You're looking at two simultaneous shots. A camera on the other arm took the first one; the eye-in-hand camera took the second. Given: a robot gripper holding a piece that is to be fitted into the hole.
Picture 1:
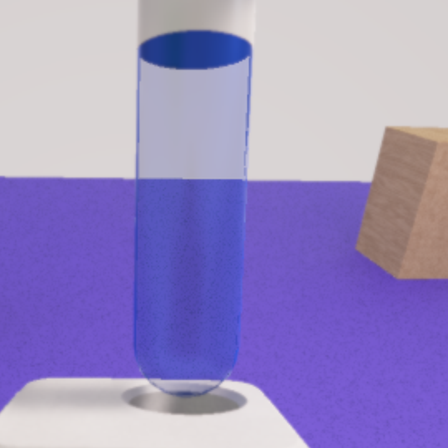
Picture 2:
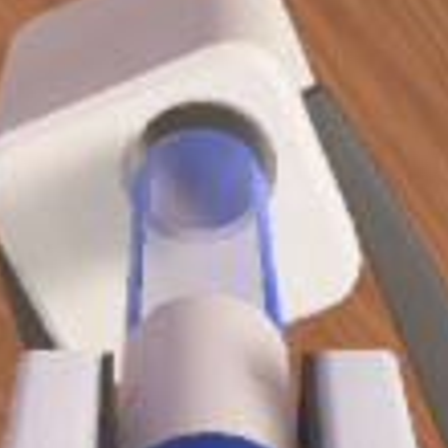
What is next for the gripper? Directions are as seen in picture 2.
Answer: It's lined up and straight, so push it straight in.
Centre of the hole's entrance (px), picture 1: (183, 397)
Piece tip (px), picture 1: (184, 394)
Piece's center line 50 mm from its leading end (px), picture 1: (193, 81)
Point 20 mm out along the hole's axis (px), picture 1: (187, 278)
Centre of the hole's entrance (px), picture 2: (198, 171)
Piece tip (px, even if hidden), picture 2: (199, 171)
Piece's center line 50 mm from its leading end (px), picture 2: (204, 348)
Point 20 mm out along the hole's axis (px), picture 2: (200, 232)
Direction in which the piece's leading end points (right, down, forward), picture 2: [0.00, -0.51, 0.86]
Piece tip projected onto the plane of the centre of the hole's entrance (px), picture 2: (199, 170)
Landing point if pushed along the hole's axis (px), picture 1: (184, 397)
